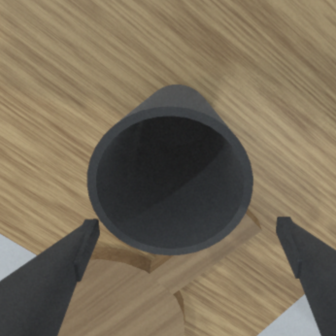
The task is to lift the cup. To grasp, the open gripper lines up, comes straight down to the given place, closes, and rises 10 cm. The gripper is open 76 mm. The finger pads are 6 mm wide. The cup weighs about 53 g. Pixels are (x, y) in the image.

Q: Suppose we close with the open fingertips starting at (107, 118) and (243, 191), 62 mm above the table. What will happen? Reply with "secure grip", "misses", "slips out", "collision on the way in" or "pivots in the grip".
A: secure grip
